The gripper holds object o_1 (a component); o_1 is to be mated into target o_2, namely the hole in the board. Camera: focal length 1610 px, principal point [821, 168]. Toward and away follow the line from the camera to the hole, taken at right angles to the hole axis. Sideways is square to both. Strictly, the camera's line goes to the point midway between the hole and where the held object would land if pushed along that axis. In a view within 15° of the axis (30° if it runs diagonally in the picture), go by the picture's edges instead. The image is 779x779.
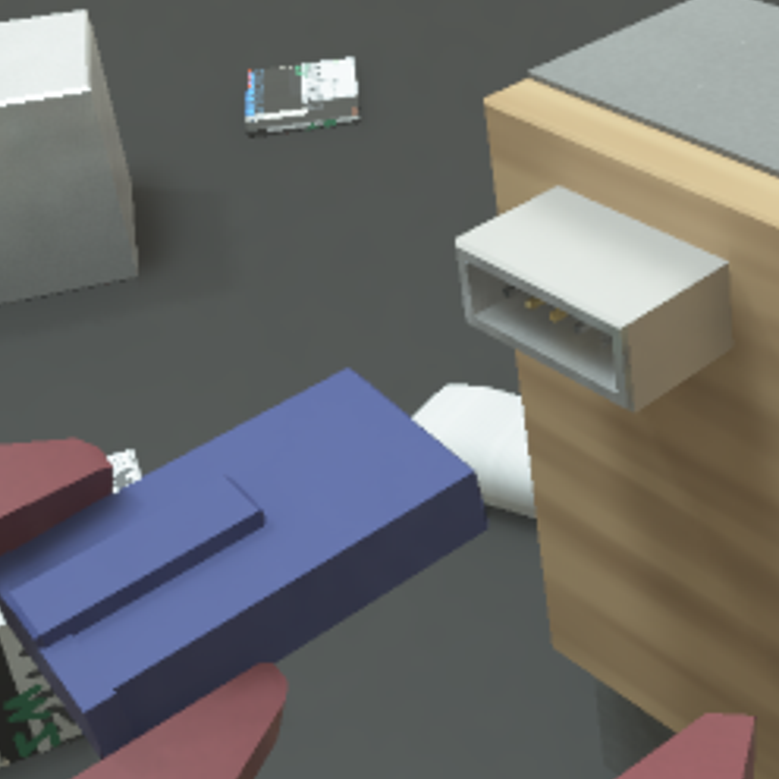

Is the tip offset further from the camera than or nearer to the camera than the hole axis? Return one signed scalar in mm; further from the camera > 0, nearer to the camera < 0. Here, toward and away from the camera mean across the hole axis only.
-5.3

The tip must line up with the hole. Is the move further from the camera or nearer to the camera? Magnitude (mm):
Further, 5.3 mm

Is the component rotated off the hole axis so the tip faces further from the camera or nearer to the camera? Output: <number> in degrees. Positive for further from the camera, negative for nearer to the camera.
-8

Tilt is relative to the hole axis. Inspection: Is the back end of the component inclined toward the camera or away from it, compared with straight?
The back end is inclined 8° away from the camera.

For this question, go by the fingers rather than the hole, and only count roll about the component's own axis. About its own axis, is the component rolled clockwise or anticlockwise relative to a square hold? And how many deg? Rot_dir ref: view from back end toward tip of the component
Anticlockwise, 26°
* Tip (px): [418, 443]
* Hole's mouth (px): [539, 325]
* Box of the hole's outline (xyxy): [465, 260, 616, 393]
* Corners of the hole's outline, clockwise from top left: [465, 260], [611, 335], [616, 393], [473, 316]
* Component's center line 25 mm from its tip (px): [93, 631]
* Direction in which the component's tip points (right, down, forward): [0.72, -0.40, 0.56]
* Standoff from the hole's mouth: 17.2 mm
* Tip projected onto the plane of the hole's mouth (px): [587, 340]
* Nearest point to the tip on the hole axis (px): [371, 423]
